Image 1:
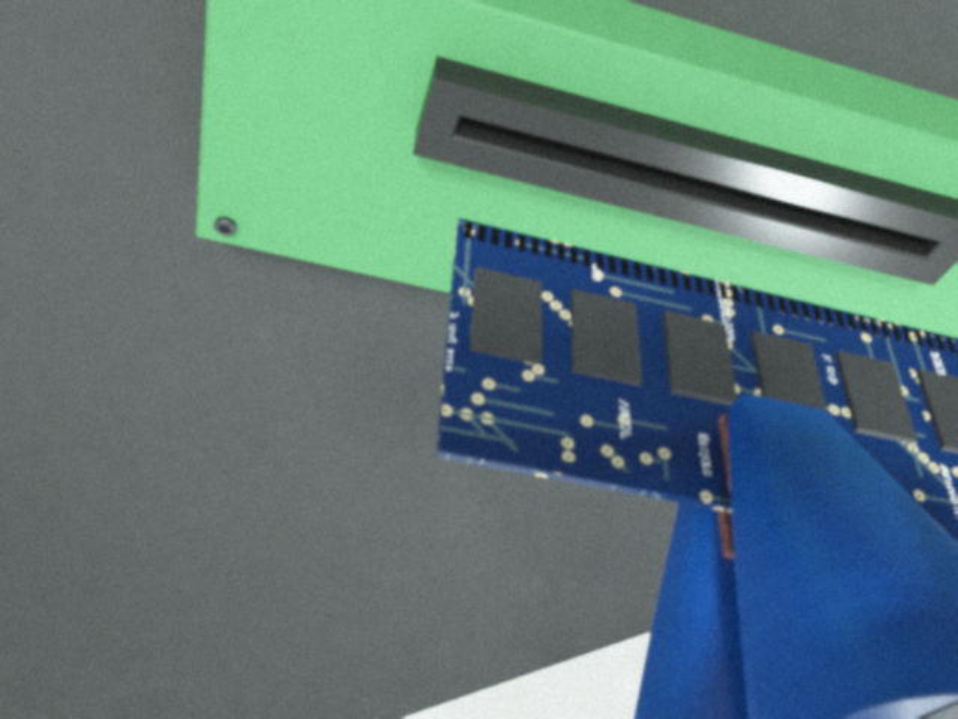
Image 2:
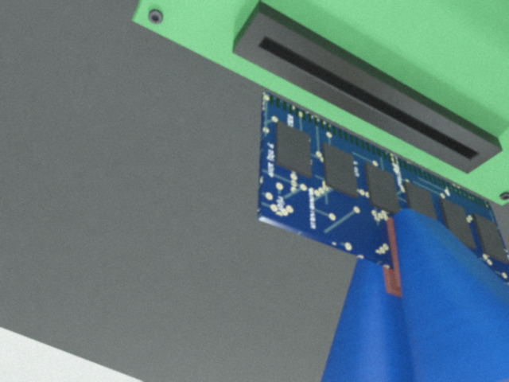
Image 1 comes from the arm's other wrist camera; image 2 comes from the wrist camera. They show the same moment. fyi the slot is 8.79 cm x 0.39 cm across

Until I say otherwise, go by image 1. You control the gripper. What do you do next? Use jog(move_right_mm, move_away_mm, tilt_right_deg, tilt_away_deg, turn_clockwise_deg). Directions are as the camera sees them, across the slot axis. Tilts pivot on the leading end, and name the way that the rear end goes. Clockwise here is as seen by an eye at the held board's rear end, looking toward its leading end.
jog(-0.1, 0.0, 0, 0, 0)
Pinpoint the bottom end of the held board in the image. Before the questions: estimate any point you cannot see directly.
(725, 284)
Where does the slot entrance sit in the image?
(709, 192)
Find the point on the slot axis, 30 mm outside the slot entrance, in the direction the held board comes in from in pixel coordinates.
(733, 328)
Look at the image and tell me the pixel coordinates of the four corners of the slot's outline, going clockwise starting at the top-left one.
(460, 117), (941, 243), (927, 258), (454, 136)
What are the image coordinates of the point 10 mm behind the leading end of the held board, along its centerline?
(734, 335)
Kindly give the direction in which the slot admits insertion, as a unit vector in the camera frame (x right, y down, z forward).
[0.04, -0.78, 0.62]
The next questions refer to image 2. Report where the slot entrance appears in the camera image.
(379, 106)
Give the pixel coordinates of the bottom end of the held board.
(388, 154)
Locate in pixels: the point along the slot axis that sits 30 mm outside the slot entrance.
(393, 177)
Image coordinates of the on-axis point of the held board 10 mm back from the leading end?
(393, 180)
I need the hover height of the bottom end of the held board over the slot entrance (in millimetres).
21 mm
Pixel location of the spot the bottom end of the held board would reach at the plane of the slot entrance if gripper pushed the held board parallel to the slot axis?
(379, 105)
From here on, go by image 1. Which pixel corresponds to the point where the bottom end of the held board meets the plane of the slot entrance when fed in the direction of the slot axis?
(709, 192)
